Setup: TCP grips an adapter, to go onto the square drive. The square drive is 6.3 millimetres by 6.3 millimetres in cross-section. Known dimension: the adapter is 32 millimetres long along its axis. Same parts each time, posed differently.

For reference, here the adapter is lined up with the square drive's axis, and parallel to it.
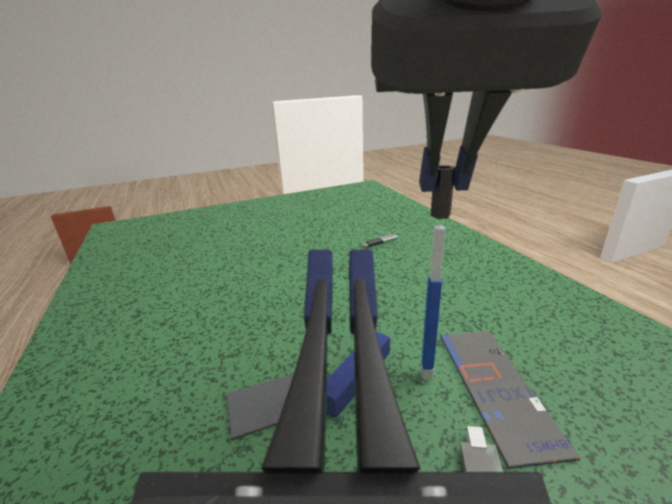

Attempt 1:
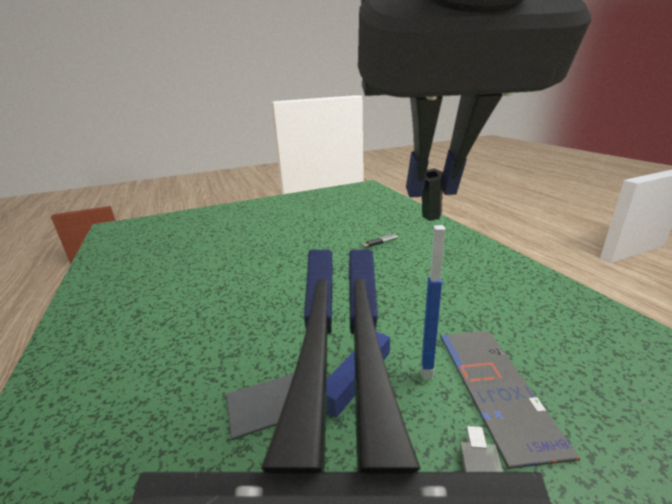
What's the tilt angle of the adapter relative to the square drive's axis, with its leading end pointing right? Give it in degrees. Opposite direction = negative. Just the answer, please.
3

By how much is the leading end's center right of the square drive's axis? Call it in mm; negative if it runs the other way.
-5.3

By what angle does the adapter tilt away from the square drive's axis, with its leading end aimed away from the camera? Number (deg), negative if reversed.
21

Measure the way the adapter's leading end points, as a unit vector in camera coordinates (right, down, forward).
[0.18, 0.69, 0.70]

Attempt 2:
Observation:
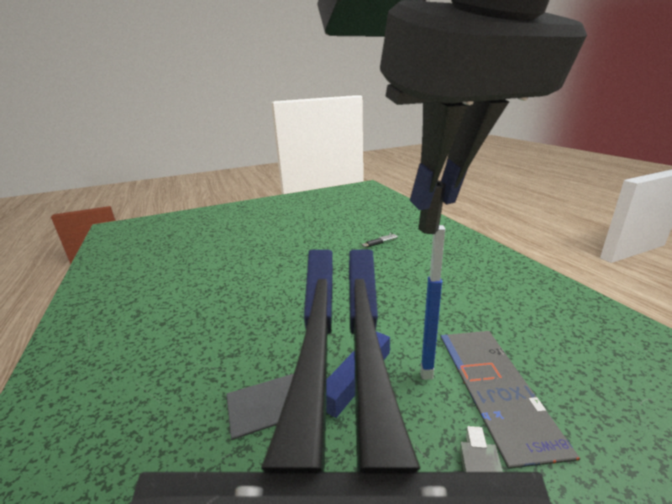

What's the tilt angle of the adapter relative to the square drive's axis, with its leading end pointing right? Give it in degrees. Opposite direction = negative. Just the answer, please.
-3

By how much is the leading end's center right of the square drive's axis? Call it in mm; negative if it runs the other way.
-6.9

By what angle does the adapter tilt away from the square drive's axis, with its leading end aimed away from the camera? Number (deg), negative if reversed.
6

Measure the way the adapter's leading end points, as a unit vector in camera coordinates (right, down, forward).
[0.01, 0.84, 0.54]

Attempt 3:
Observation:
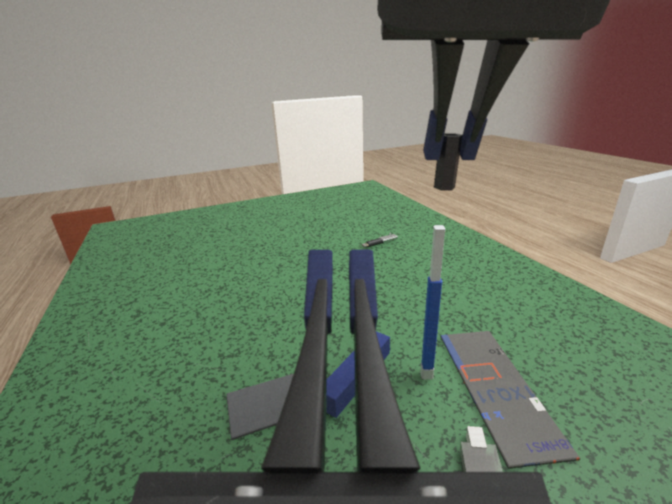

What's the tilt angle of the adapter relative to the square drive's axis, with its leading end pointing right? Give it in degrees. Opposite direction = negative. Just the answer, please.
-2

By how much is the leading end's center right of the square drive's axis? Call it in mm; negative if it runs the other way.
0.9

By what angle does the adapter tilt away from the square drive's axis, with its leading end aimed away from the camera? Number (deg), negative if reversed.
0

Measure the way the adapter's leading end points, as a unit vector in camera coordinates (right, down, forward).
[0.01, 0.90, 0.45]

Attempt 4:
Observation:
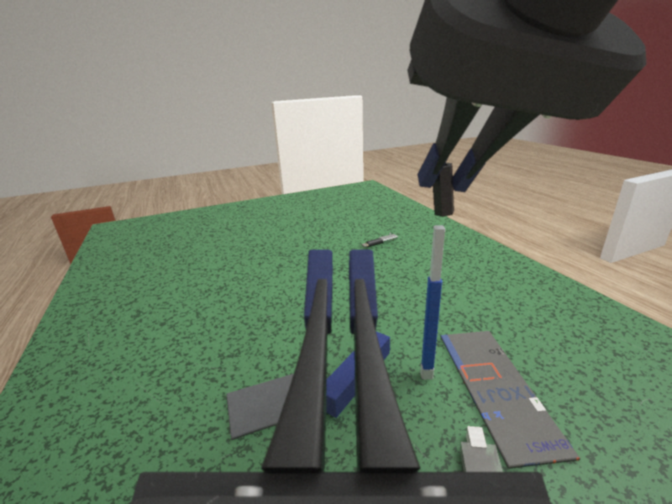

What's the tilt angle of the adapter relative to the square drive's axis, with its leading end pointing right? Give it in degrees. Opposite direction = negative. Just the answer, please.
7

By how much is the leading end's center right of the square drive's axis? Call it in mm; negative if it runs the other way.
2.4

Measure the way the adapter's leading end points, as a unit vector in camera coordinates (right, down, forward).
[0.17, 0.89, 0.43]

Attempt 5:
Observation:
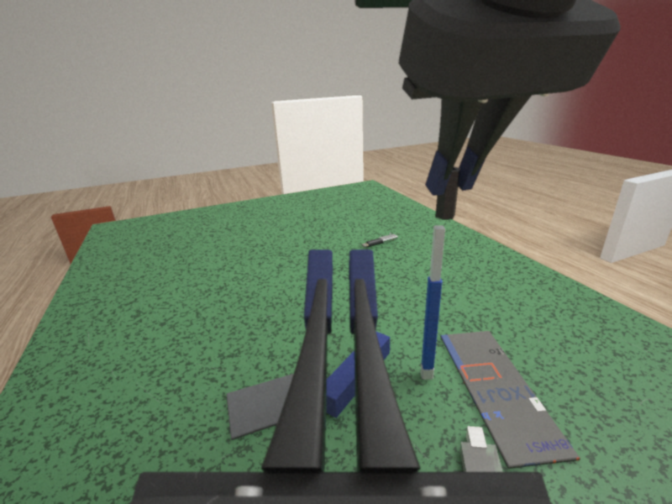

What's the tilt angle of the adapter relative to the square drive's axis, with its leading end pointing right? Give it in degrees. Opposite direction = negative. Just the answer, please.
0

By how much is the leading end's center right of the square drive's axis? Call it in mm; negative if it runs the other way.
3.0

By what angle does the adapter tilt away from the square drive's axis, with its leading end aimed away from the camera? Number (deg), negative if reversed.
2

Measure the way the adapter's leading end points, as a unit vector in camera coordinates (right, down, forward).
[0.04, 0.88, 0.47]

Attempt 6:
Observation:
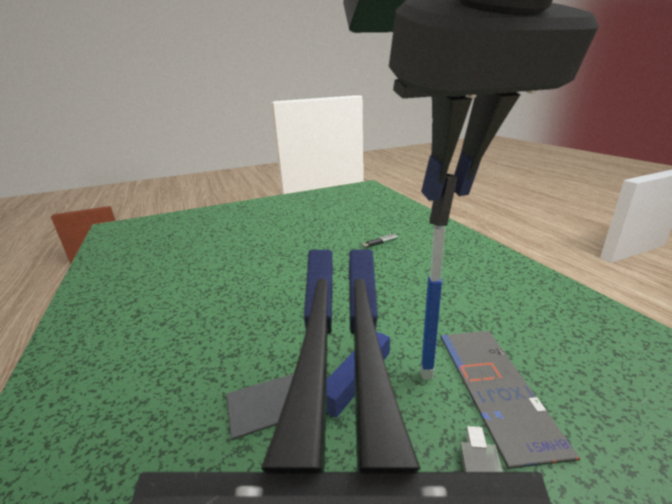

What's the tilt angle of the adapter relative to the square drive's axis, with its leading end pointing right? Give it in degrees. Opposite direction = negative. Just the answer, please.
-6

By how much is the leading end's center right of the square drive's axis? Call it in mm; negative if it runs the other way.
-1.1

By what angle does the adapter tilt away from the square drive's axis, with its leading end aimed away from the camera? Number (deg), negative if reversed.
-2

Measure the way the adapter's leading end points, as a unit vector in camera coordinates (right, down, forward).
[-0.07, 0.90, 0.43]

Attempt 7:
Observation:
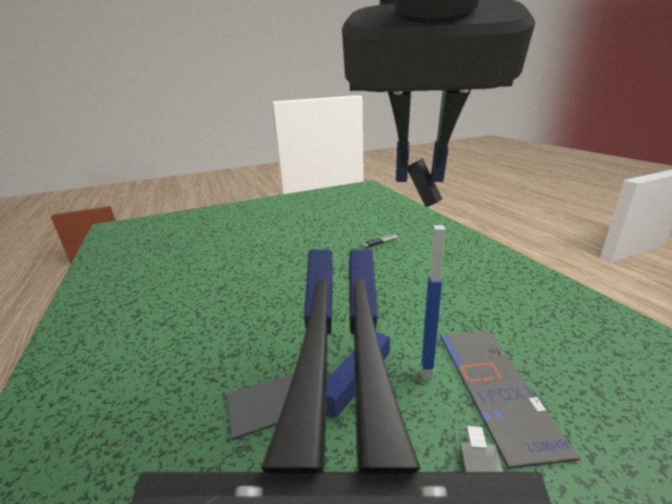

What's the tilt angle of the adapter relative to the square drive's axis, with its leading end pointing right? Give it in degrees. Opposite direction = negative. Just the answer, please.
29

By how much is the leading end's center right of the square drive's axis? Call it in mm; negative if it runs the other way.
-4.9

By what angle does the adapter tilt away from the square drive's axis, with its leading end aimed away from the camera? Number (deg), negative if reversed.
-11

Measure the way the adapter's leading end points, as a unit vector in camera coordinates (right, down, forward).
[0.47, 0.88, 0.12]
